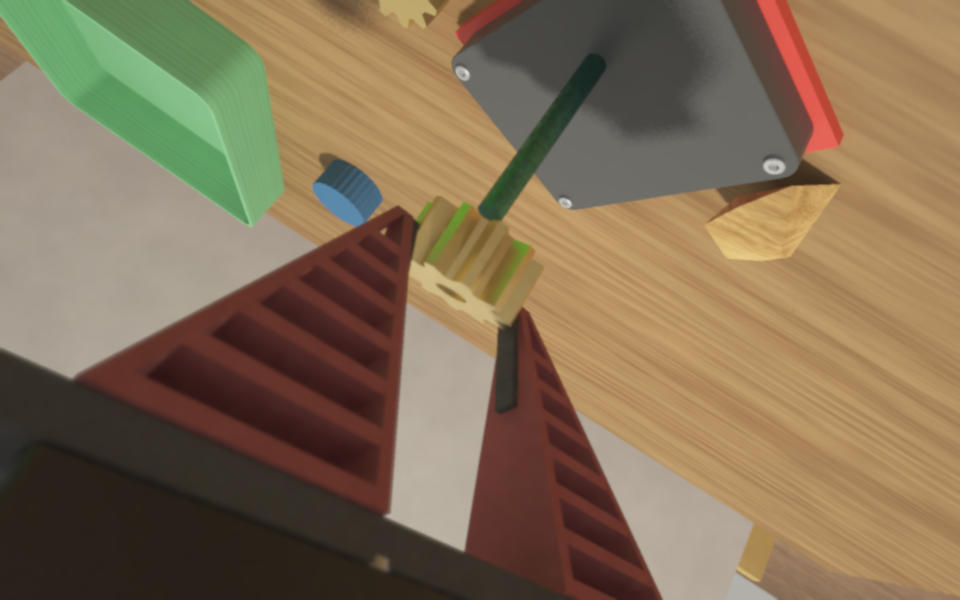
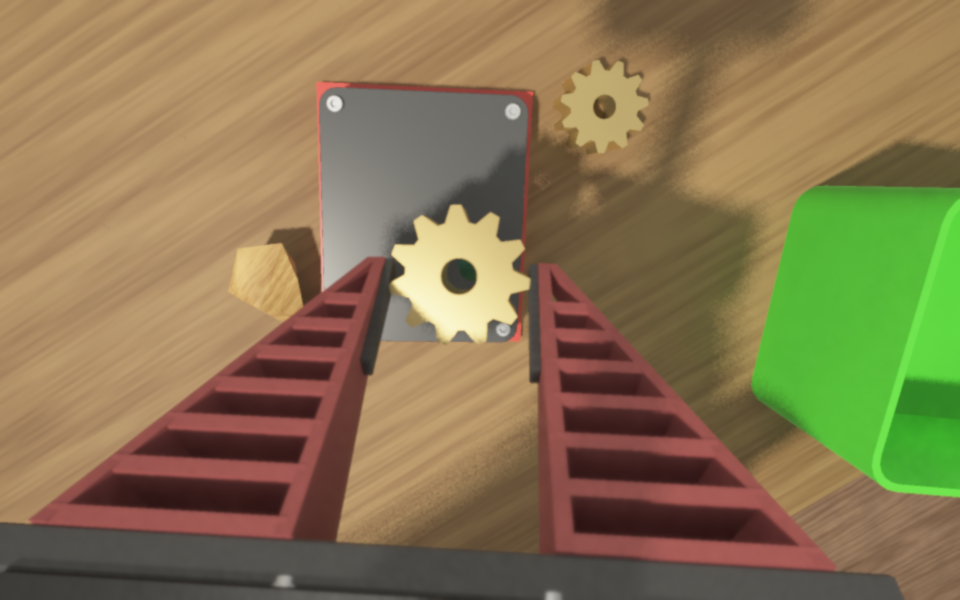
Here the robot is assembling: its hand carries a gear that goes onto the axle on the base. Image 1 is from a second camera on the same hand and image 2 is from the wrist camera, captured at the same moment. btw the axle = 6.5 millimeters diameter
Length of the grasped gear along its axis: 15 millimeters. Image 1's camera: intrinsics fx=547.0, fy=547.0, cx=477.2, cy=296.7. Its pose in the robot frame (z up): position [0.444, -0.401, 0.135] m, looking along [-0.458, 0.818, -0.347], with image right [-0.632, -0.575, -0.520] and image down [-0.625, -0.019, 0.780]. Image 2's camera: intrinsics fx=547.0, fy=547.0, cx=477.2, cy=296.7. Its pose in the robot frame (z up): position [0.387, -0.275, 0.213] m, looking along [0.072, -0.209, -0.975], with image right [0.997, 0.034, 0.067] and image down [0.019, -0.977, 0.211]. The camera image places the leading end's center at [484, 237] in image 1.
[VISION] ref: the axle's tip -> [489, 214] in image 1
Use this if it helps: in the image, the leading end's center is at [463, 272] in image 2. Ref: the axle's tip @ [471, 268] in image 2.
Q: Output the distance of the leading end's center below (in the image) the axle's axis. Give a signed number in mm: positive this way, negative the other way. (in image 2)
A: 0
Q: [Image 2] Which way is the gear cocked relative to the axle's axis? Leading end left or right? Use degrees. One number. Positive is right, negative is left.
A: 6
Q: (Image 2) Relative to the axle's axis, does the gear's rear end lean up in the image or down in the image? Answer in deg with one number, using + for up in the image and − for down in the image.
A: 7
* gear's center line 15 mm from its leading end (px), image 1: [451, 291]
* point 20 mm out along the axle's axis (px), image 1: [443, 279]
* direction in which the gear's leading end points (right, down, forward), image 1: [0.51, -0.84, 0.20]
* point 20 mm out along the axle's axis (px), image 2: [477, 283]
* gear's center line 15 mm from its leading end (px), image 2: [459, 276]
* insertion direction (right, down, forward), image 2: [-0.07, -0.21, 0.98]
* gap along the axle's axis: 5 mm
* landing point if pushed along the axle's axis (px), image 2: [462, 269]
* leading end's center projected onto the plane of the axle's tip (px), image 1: [496, 221]
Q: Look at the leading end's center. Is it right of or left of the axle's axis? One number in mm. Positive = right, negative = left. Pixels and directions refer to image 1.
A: 2
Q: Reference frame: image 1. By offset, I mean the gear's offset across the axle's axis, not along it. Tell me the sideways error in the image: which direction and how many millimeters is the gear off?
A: Right, 2 mm
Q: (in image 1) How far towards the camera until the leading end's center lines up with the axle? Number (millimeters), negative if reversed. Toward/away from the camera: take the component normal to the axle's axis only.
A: 1
